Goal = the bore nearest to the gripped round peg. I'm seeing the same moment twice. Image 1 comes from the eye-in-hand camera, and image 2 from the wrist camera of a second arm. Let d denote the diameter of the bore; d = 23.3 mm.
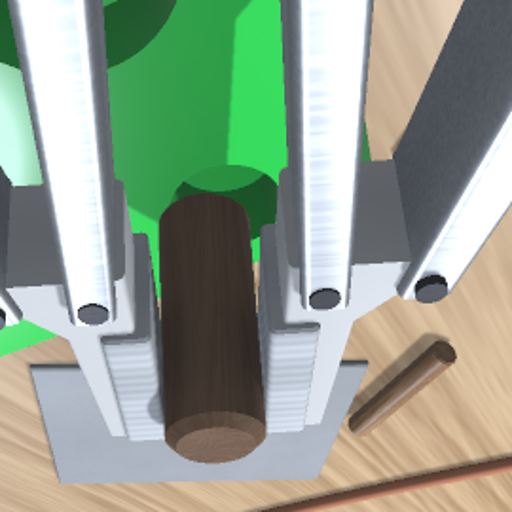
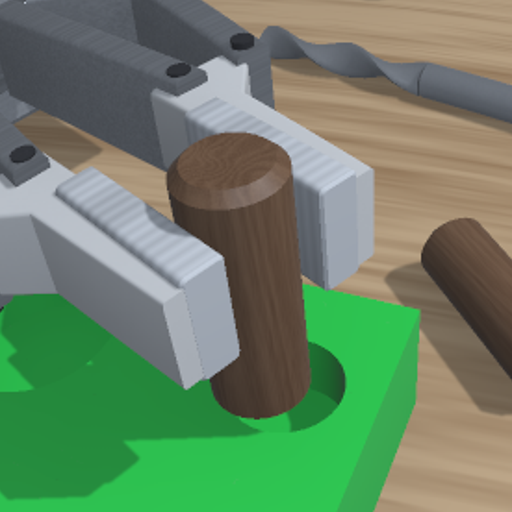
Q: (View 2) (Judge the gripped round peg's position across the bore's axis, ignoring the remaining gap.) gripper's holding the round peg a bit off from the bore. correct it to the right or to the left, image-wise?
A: to the right
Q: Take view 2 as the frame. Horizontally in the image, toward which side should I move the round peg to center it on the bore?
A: The right.
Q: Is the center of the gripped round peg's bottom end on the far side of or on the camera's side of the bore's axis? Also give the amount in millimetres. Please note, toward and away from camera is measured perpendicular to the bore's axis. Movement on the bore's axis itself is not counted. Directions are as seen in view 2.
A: camera's side, 2.3 mm
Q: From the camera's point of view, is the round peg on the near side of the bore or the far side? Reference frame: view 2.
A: The near side.
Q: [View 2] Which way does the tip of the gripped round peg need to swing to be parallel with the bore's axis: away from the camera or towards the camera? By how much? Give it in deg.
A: 0°
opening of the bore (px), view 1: [226, 208]
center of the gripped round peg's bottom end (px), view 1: [203, 218]
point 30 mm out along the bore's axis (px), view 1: [235, 332]
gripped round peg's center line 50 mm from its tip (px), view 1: [215, 439]
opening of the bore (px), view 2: [284, 383]
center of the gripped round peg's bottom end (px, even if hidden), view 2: [262, 386]
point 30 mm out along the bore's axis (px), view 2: [269, 267]
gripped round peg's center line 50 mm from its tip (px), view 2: [227, 167]
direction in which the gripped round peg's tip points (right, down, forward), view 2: [0.00, 0.61, 0.80]
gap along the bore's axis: 3.0 mm
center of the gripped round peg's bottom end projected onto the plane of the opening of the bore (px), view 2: [263, 396]
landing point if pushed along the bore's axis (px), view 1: [202, 207]
